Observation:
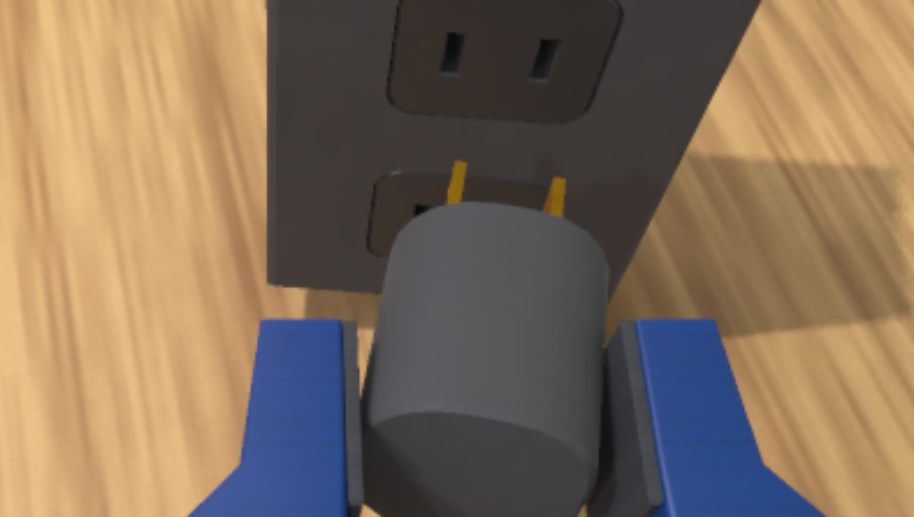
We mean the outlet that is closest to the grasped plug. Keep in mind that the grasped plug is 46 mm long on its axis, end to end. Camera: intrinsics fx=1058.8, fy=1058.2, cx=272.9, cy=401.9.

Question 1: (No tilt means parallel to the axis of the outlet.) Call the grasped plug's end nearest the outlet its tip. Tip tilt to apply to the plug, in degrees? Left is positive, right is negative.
+6°
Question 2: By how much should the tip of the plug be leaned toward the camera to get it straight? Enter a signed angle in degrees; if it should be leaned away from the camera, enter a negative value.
6°
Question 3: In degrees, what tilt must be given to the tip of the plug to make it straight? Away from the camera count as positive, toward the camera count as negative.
-6°
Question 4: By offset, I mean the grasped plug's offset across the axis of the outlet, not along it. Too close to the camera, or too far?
Too far.
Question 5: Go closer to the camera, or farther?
Closer.
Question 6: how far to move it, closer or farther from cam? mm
closer, 1.9 mm
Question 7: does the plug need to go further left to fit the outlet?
yes
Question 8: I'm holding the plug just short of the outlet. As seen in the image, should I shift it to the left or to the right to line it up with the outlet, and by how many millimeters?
To the left, 0.7 mm
